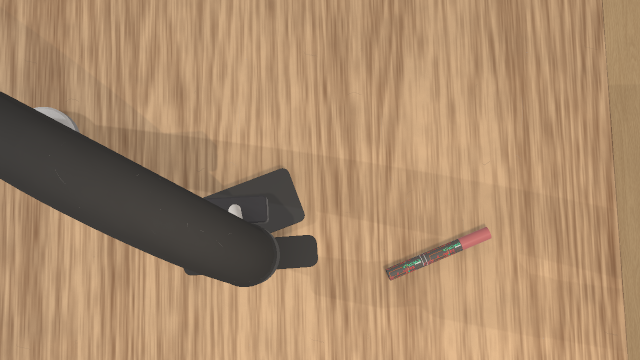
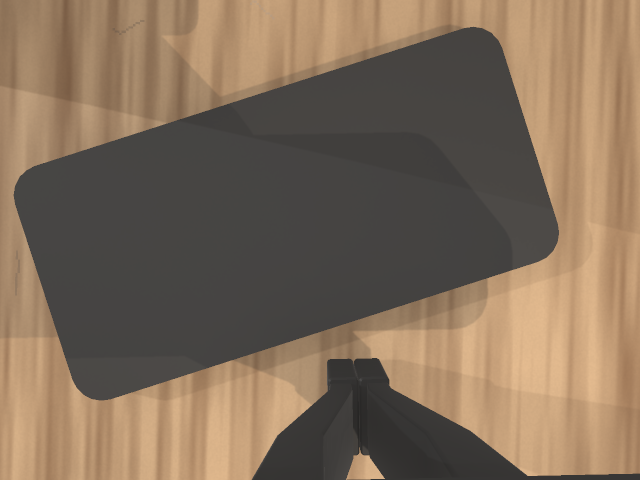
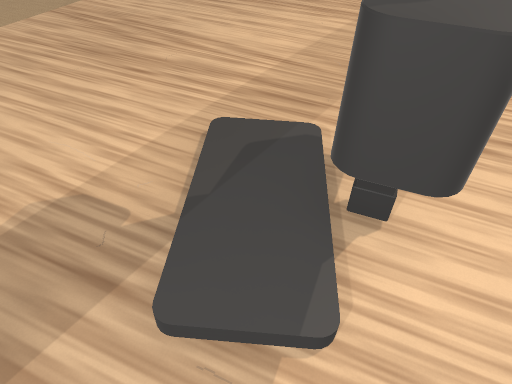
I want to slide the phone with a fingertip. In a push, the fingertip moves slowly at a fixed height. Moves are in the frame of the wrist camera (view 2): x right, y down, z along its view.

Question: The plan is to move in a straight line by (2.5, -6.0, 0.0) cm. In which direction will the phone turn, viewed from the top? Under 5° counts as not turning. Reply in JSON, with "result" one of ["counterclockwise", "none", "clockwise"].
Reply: {"result": "counterclockwise"}

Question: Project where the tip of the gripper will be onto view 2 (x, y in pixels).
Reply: (435, 199)

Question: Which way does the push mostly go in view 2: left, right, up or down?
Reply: up

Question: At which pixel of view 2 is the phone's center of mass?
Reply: (288, 214)

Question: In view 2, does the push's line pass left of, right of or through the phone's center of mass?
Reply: Right of it
